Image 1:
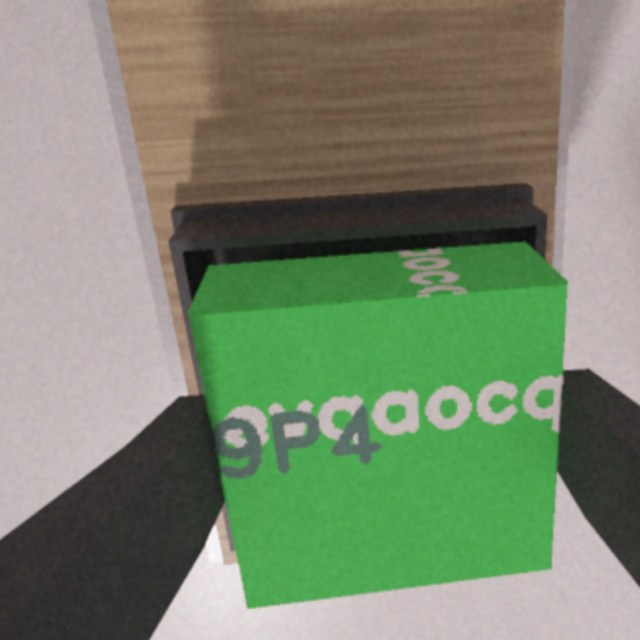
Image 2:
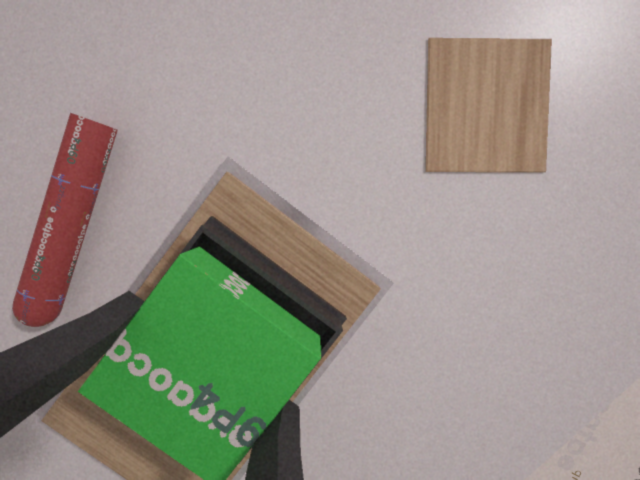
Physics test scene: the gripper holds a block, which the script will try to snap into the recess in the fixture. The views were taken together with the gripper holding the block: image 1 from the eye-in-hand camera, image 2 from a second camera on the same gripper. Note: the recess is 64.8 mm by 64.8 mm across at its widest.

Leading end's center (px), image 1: (381, 393)
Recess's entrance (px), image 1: (376, 396)
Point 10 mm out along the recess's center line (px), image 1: (380, 419)
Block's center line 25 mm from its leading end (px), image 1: (394, 459)
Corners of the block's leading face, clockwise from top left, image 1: (209, 265), (524, 241), (517, 495), (255, 526)
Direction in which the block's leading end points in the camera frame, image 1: [-0.15, -0.44, 0.89]
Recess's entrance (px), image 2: (220, 347)
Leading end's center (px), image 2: (216, 349)
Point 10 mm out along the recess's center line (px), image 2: (214, 356)
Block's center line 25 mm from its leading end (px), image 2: (199, 375)
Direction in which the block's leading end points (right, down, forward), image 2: [-0.02, -0.08, 1.00]
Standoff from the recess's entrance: 1 mm
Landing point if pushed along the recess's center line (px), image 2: (216, 348)
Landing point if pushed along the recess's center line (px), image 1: (380, 390)
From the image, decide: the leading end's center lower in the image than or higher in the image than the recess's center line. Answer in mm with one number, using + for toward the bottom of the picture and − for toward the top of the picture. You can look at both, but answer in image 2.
0
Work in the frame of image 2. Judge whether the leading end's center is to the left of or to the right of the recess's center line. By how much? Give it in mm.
Left, 1 mm
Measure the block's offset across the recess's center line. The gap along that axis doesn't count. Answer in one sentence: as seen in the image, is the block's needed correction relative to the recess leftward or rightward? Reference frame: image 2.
Its needed correction is rightward.
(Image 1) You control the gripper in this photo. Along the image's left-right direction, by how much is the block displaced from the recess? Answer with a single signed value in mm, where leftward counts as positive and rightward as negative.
-1 mm
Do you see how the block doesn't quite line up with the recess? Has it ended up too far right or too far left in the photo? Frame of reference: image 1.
It's ended up too far right.
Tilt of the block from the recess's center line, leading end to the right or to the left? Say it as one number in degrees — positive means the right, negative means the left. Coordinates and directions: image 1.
0
